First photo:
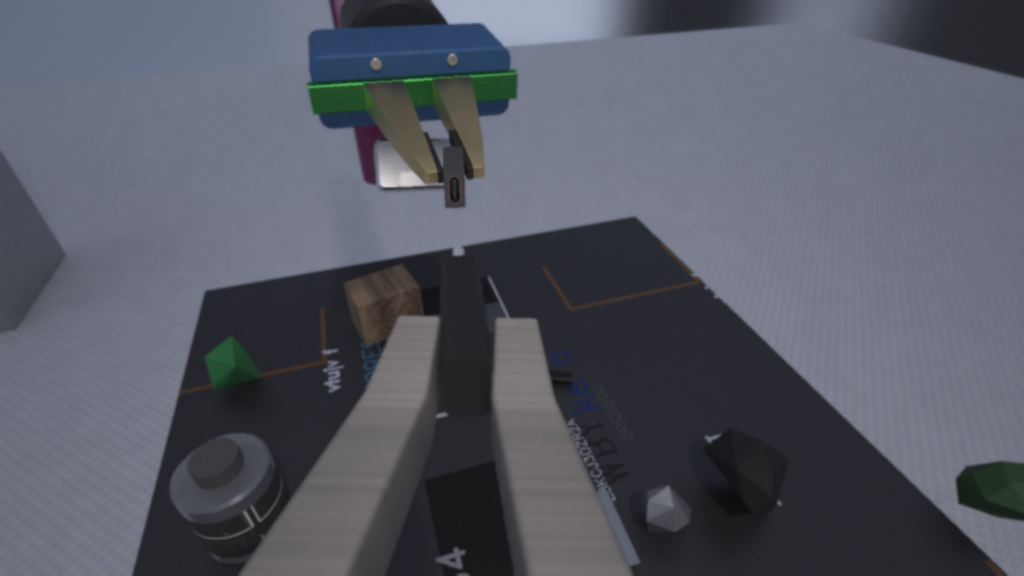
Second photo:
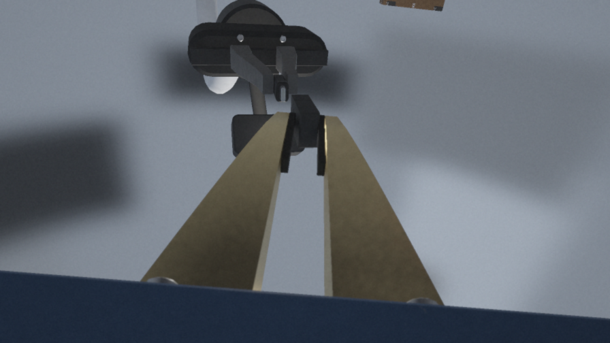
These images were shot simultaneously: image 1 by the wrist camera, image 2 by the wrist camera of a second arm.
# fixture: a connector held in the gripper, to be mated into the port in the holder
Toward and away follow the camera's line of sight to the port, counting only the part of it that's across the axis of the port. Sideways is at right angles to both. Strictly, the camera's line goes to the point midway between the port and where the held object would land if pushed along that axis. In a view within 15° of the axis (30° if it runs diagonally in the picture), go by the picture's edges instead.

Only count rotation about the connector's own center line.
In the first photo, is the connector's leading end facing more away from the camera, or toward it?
Away
